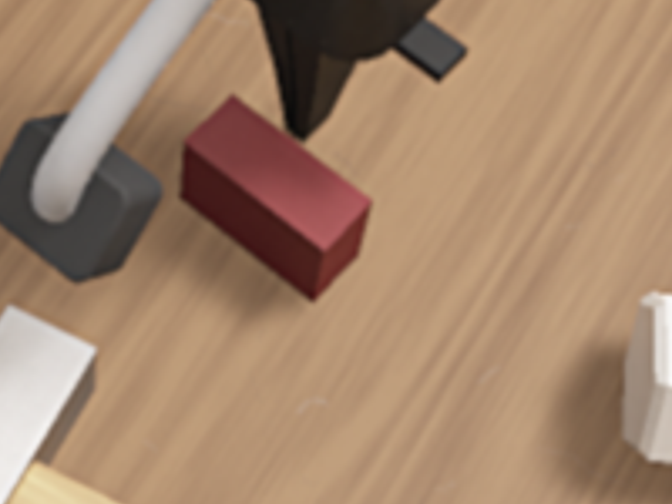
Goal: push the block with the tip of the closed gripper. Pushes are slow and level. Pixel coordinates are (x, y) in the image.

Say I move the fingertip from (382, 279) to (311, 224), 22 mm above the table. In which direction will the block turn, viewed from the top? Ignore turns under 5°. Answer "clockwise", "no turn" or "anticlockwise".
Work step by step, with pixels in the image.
In the image, it goes mostly left.
The center of mass is at (272, 199). Projected to the push's height, it's at (273, 195).
The push's line passes through the center of mass.
Pushing left, through the center of mass, slides it with almost no turn.
Answer: no turn
